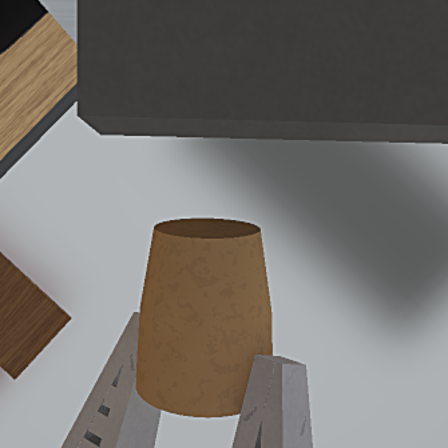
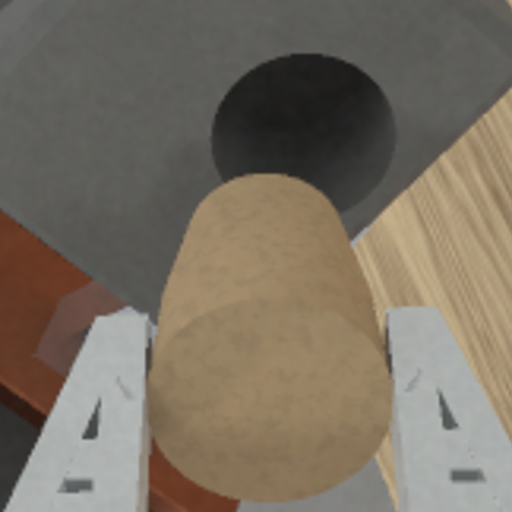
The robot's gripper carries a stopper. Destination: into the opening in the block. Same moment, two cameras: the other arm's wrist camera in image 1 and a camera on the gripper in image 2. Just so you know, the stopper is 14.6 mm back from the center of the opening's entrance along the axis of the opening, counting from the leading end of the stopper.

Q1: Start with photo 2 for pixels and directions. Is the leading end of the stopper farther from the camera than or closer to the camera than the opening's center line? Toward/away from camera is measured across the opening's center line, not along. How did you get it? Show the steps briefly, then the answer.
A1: Photo 2: leading end at [265, 242], opening at [303, 139]
Photo 1: leading end at [207, 227], opening at [199, 119]
Let g be the gap along the axis, d the offset away from photo 2's camera, and s the offset to the right in photo 2
s ≈ -5.2 mm
In photo 2 it looks 8.7 mm out along the axis: 0.46 g + 0.89 d + 0.04 s = 8.7
In photo 1 it looks 14.9 mm out along the axis: 1.0 g + 0.05 d - 0.06 s = 14.9
Solving: g = 14.5 mm, d = 2.5 mm
Answer: farther
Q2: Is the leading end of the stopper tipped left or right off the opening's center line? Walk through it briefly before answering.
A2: Leading end at [265, 242]
20 mm back along its center line: [268, 382]
If it were straight, that would be at [281, 374]
The difference has a component of 13.2 px left
At about 12.53 px/mm, that's 13.2 / 12.53 = 1.1 mm
Its back end leans asin(1.1 / 20) = 3° that way, so its leading end points right
Answer: right
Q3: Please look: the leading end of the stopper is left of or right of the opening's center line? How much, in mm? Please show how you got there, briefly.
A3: Leading end at [265, 242], opening at [303, 139]
Gap along the axis ≈ 14.6 mm
Pushed straight in, it lands at [256, 168]
Its miss has a component of 50.8 px left
Scale that way ≈ 9.69 px/mm
Offset = 50.8 / 9.69 = 5.2 mm
Answer: left, 5.2 mm
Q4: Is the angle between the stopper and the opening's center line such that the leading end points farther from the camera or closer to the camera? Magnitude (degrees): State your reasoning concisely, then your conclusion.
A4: If it were straight, the stopper would be seen about 31° from end-on
It's seen about 33° from end-on
Its back end leans 33 - 31 = 2° farther from the camera, so its leading end points closer to the camera
Answer: closer, 2°
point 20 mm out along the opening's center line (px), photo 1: [195, 253]
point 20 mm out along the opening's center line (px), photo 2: [323, 241]
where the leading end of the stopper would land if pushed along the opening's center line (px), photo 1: [210, 122]
